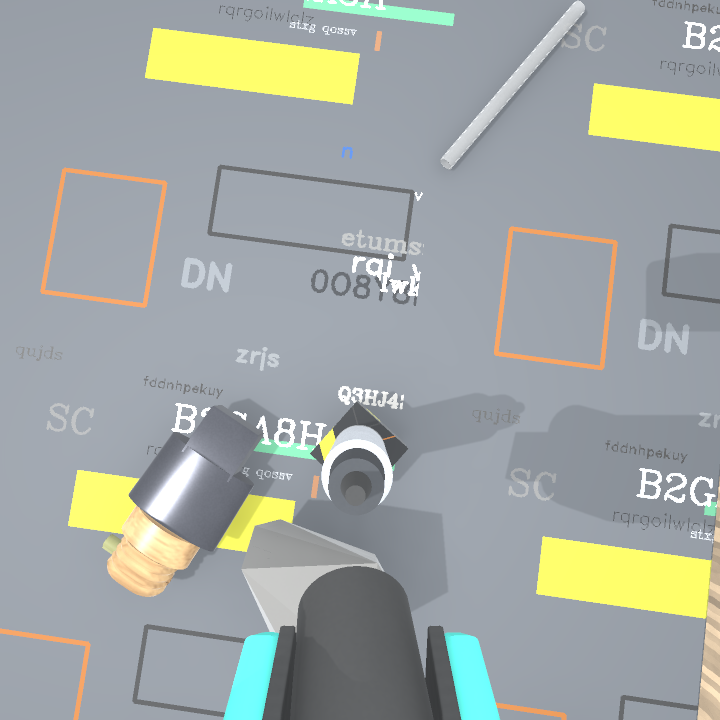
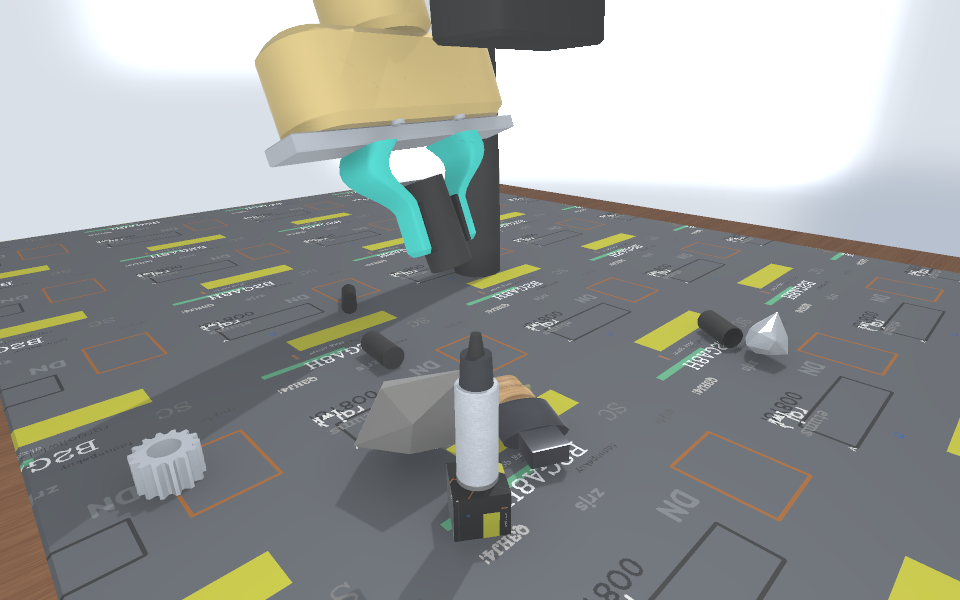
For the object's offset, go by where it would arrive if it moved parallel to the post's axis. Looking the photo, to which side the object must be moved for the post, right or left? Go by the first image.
Left
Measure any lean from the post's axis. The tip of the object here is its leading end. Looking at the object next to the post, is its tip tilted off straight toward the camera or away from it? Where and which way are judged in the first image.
Its tip is tilted off toward the camera.
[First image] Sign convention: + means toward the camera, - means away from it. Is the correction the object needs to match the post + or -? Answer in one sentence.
The correction is +.
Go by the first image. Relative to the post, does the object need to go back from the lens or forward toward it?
Forward toward the lens, 12 mm.
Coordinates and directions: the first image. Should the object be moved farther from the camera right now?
No
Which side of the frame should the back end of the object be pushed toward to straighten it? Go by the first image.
Left
